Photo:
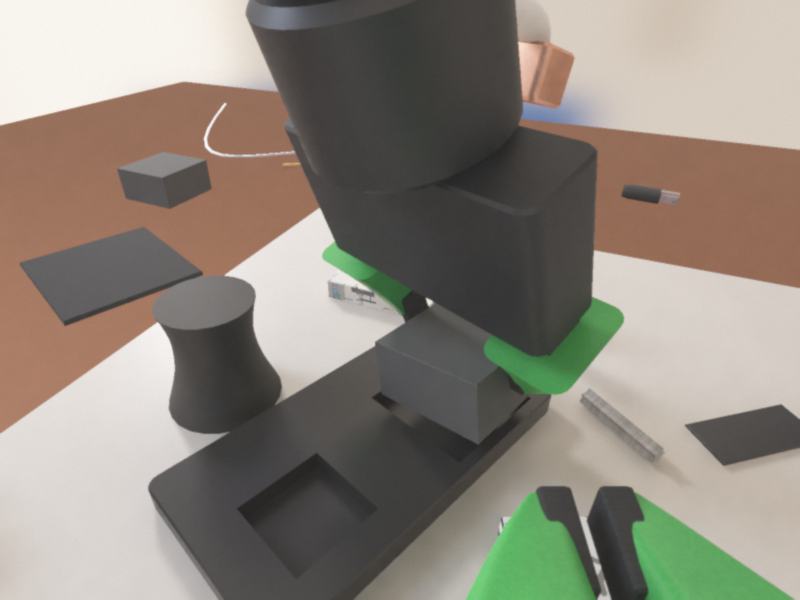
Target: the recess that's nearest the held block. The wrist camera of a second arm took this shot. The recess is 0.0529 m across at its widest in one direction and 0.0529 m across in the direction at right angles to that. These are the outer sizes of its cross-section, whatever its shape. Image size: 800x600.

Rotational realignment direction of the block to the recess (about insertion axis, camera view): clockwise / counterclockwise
clockwise
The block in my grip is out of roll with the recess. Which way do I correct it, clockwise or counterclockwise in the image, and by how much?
Clockwise, by 2°.
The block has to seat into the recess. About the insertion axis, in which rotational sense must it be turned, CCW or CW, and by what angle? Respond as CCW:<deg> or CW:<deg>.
CW:2
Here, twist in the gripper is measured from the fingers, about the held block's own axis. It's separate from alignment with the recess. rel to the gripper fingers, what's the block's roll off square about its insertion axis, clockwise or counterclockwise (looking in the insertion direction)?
counterclockwise
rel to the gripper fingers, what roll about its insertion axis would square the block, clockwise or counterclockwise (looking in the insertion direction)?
clockwise
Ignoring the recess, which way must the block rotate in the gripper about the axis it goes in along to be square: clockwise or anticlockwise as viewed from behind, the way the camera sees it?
clockwise
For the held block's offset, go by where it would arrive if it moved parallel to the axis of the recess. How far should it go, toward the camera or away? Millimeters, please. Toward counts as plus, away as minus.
-4 mm
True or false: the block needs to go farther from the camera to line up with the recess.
True
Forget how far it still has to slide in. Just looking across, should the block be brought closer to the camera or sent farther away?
farther away
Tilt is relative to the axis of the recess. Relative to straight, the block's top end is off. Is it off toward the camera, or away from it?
away
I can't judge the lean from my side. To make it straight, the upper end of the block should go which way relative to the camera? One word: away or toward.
toward
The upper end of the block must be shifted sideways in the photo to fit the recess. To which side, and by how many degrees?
Right, 7°
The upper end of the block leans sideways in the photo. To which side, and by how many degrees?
Left, 7°
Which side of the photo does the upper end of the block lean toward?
The left.
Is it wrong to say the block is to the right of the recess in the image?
No
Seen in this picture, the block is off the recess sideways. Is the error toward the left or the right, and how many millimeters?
Toward the right, 5 mm
